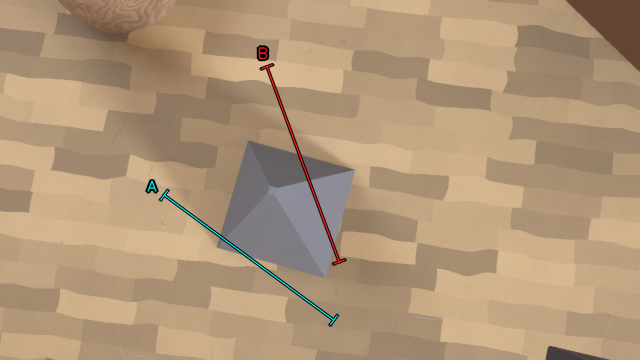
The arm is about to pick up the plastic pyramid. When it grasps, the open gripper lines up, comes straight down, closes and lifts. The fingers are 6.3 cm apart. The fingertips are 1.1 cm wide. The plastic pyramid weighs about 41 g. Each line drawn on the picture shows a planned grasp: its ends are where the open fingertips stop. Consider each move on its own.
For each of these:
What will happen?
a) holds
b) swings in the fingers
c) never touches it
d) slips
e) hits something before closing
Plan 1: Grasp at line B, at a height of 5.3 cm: d
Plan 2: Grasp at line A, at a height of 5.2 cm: c
